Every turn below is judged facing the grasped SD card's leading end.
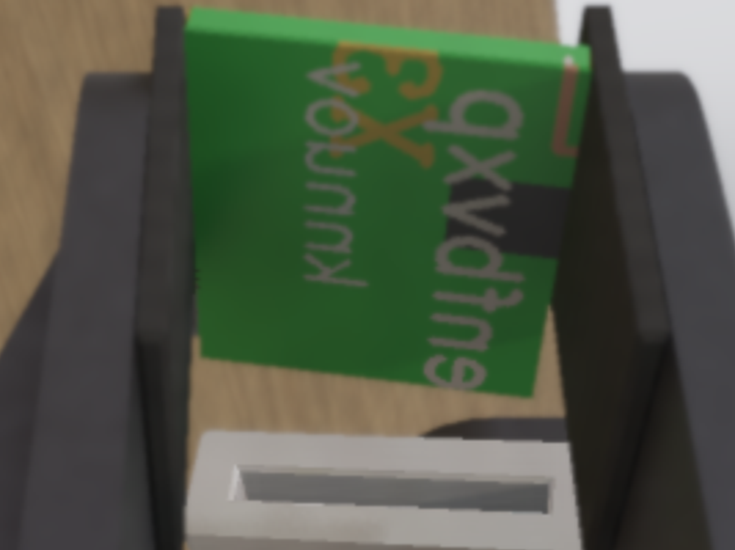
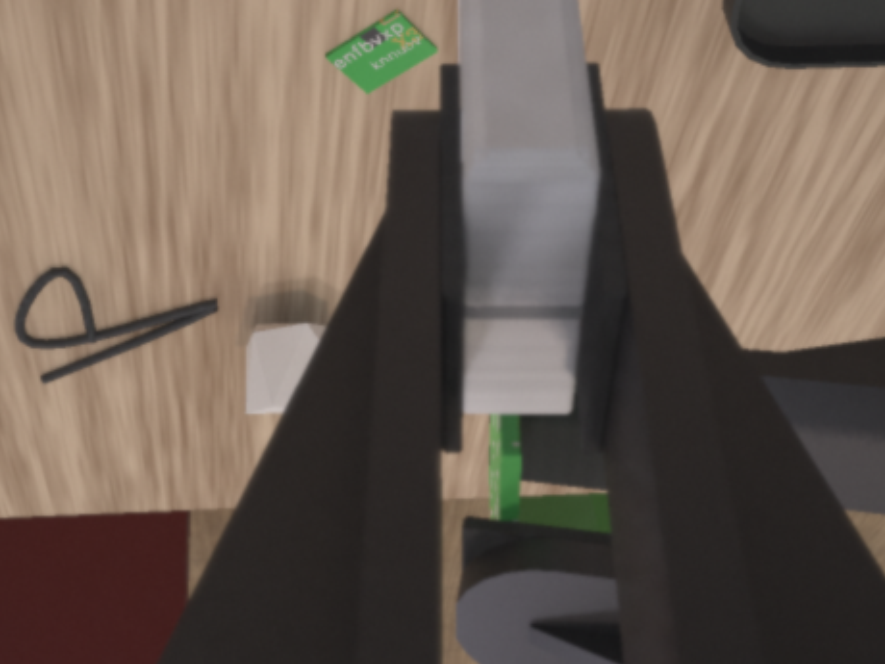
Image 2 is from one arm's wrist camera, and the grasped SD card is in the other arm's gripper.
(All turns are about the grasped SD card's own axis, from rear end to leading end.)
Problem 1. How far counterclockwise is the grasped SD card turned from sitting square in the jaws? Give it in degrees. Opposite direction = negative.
9
